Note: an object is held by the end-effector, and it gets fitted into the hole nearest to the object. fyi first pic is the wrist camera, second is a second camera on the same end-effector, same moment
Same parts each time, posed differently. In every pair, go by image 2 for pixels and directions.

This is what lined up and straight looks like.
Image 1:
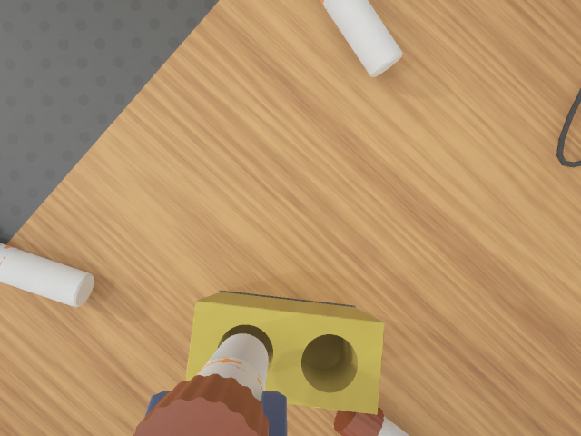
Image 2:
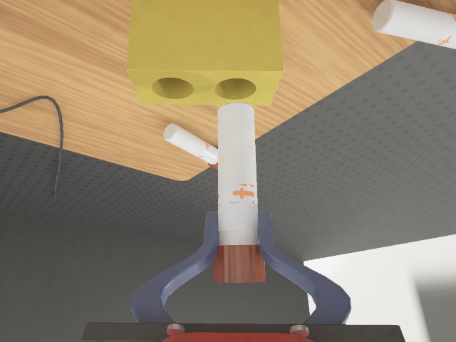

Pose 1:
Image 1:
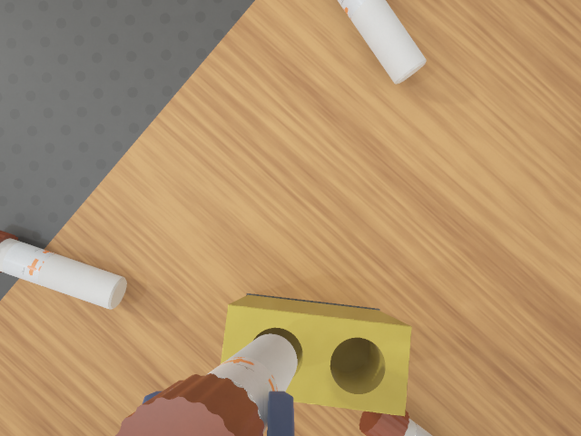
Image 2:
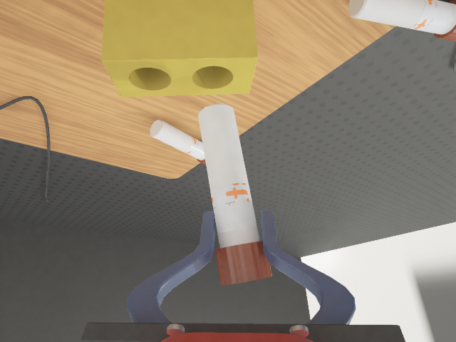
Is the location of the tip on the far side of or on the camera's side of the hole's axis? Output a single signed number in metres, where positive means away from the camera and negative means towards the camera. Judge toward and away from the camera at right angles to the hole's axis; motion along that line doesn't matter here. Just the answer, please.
+0.0018
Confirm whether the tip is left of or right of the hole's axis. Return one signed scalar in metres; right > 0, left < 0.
+0.0006
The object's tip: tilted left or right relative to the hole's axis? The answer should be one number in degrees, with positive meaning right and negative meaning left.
-7.0
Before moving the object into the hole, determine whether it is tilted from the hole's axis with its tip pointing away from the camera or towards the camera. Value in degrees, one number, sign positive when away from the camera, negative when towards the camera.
+0.5
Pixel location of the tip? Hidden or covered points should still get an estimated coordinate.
(215,111)
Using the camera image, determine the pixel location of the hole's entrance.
(212,78)
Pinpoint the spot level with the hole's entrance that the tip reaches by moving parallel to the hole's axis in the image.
(214,80)
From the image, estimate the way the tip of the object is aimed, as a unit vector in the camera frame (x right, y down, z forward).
[-0.17, -0.95, 0.27]

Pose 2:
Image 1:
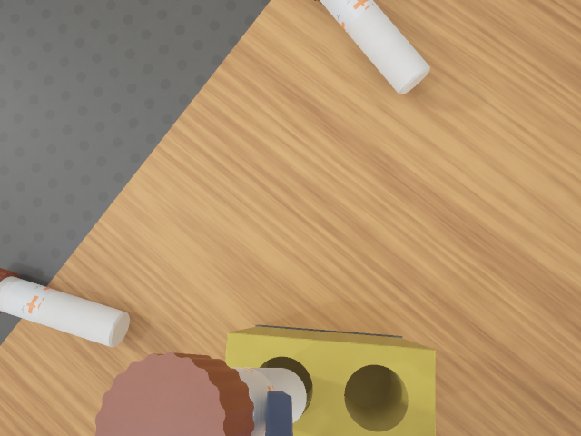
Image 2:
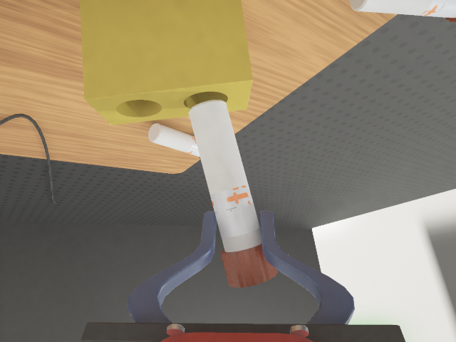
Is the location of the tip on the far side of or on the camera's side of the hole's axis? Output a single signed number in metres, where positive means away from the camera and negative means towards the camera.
-0.0018
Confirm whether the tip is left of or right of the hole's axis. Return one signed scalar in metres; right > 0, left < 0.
+0.0001
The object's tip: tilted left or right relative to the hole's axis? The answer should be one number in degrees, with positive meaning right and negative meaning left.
-8.1
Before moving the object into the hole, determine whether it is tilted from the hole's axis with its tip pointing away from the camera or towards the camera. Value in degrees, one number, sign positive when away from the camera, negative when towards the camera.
-6.5
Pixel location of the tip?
(206,106)
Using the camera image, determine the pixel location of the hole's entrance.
(205,101)
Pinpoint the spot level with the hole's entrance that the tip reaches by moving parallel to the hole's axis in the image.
(205,99)
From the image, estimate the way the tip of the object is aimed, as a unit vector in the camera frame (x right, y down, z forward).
[-0.26, -0.96, 0.06]

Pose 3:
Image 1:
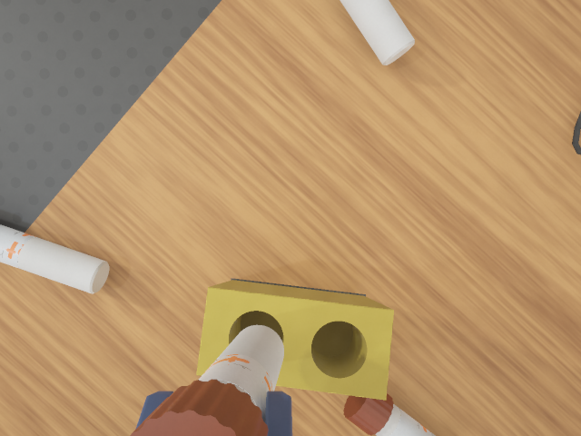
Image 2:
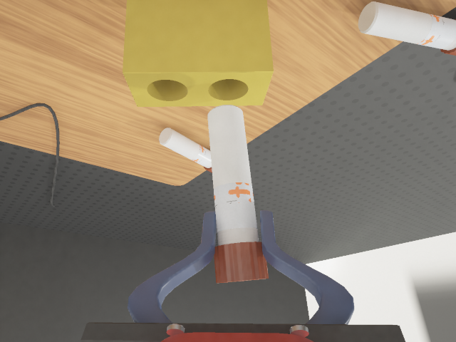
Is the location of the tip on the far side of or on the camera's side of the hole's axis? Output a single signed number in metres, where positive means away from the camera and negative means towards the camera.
-0.0014
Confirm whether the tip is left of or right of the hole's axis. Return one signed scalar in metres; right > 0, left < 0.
-0.0020
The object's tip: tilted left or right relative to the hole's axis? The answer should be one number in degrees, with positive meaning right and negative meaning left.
-3.1
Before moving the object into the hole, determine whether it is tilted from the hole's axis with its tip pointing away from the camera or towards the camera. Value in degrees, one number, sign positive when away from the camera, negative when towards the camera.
+2.4
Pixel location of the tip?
(225,113)
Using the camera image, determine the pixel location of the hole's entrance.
(228,90)
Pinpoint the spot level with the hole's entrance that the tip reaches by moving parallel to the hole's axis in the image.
(224,89)
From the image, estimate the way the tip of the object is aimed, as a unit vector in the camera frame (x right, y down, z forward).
[-0.09, -0.94, 0.33]
